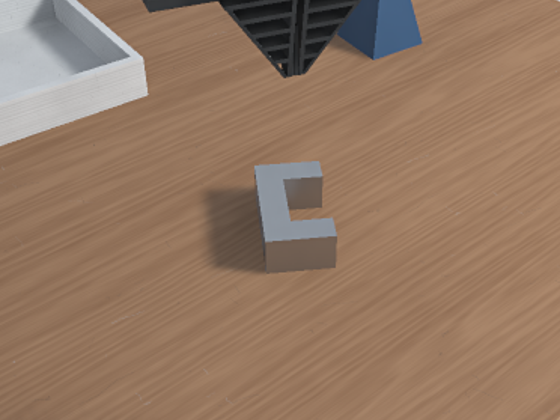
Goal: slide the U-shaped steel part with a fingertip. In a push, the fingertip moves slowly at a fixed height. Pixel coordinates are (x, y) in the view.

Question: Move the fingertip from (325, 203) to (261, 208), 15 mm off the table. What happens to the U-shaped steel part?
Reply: It slides, and turns counterclockwise by about 15° (seen from above).
